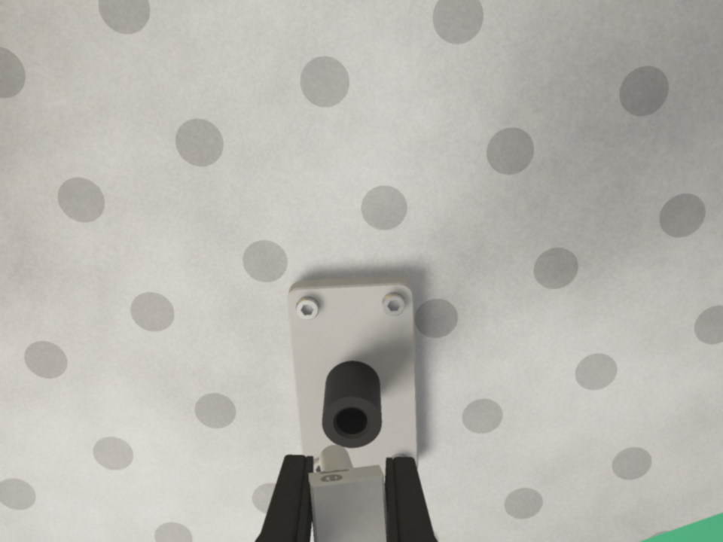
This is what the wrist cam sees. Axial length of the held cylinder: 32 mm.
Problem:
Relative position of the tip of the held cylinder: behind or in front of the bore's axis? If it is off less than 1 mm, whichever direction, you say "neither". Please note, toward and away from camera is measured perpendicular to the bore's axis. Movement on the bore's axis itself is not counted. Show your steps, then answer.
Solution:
Leading end at (333, 458), bore at (351, 422)
Gap along the axis ≈ 17.2 mm
Pushed straight in, it lands at (336, 416)
Its miss has a component of 5.9 px toward the viewer
Scale that way ≈ 3.39 px/mm
Offset = 5.9 / 3.39 = 1.7 mm
=> in front
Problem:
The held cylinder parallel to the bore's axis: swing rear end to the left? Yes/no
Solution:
yes
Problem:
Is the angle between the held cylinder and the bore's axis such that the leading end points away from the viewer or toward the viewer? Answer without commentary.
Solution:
away
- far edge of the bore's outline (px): (351, 436)
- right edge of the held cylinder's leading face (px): (345, 458)
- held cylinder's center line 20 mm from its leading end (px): (343, 491)
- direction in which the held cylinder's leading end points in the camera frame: [-0.14, -0.07, 0.99]
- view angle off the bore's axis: 33°
